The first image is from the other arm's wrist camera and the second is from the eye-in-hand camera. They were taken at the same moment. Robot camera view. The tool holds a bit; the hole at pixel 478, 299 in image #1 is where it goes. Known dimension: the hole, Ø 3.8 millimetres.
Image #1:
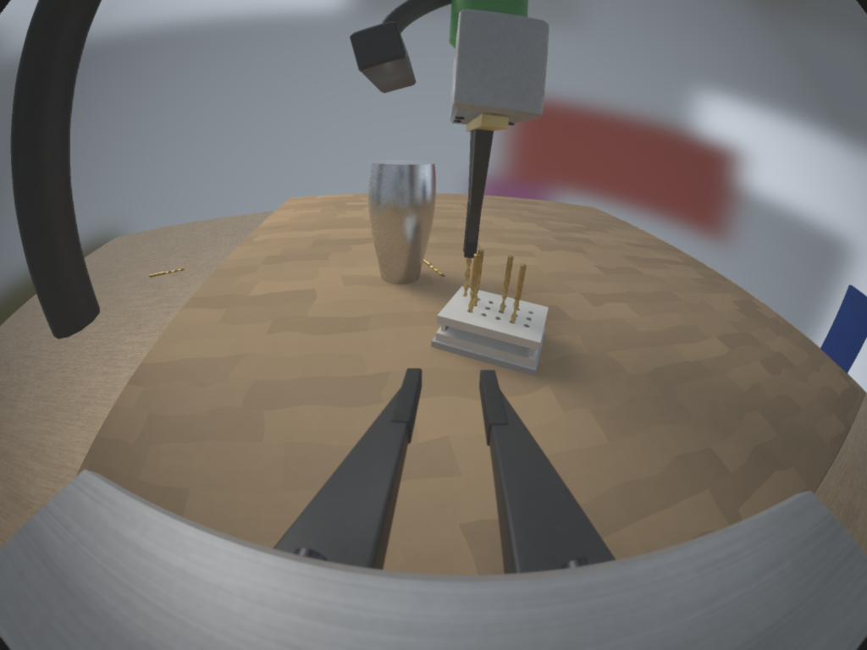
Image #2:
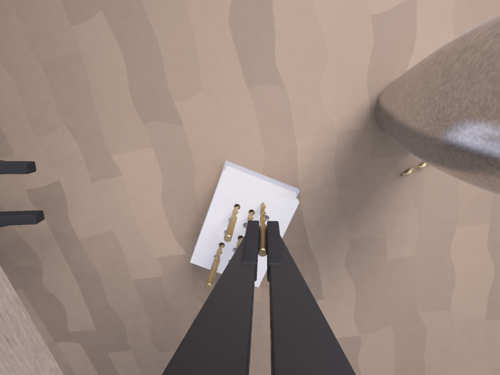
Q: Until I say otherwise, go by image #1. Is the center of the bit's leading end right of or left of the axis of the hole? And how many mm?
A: Left, 9.5 mm
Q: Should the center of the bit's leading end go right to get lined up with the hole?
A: Yes
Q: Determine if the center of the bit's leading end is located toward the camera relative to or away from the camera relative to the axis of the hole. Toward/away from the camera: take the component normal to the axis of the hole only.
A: Toward
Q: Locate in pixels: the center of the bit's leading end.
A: x=465, y=296
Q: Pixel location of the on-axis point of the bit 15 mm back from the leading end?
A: x=467, y=276
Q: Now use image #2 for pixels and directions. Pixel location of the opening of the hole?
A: x=266, y=218
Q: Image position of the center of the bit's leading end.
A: x=263, y=204
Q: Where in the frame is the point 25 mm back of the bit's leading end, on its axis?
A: x=263, y=222
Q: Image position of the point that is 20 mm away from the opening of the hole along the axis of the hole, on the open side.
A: x=266, y=233
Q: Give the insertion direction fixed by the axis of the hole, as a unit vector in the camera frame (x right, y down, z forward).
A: [0.06, -0.29, 0.95]
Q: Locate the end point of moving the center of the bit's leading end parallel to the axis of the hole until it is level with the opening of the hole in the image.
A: x=263, y=203
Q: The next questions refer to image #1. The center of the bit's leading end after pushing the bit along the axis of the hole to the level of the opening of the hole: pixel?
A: x=464, y=299
